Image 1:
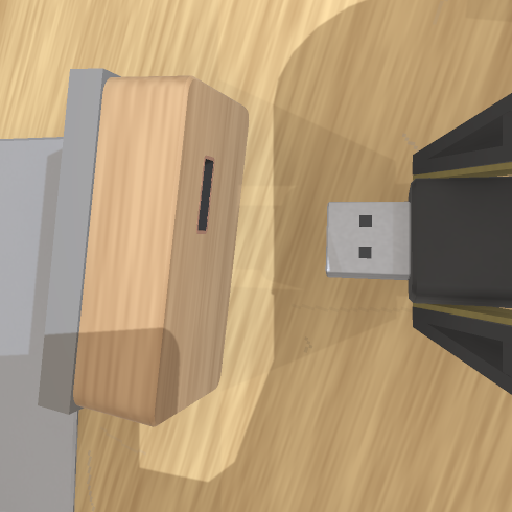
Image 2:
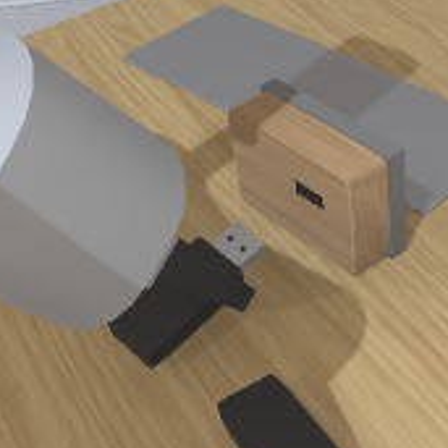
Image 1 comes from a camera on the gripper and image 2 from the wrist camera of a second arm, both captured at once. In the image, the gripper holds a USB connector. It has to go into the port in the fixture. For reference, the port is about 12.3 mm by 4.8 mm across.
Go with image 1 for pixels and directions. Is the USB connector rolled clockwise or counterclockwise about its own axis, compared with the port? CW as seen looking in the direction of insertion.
clockwise

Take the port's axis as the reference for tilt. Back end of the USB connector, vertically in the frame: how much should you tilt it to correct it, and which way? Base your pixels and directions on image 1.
5°, down

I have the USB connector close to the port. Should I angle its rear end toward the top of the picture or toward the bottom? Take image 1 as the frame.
Bottom

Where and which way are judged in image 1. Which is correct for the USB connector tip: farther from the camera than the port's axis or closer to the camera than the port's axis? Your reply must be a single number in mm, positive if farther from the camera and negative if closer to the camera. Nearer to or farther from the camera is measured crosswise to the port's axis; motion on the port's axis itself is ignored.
7

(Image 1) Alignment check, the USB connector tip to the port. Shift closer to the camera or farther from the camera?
closer

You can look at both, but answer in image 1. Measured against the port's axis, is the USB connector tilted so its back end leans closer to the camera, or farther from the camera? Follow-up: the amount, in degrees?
6° farther

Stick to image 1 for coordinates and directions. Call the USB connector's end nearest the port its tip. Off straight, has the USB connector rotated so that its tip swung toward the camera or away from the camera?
Toward the camera

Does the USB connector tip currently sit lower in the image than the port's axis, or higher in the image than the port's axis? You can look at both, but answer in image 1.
lower

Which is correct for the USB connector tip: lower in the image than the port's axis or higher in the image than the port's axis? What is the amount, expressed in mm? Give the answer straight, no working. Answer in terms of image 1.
6 mm lower

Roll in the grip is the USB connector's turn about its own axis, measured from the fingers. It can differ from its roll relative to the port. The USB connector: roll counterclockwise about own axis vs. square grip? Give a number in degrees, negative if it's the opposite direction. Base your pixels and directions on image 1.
-16
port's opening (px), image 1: (205, 195)
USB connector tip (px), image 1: (326, 239)
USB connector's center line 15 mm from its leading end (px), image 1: (431, 241)
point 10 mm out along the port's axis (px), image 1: (265, 200)
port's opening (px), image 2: (309, 194)
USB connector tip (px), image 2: (250, 236)
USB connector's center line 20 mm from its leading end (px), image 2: (202, 278)
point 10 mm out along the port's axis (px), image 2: (283, 210)
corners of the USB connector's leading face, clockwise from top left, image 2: (235, 220), (265, 243), (265, 251), (236, 228)
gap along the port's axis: 19 mm
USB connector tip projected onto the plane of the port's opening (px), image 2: (299, 205)
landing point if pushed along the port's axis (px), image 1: (214, 227)

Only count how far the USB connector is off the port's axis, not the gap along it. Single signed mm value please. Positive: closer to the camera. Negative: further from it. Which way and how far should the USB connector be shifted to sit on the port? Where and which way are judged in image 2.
9

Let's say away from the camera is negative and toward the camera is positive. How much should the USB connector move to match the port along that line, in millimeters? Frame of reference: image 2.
+9 mm
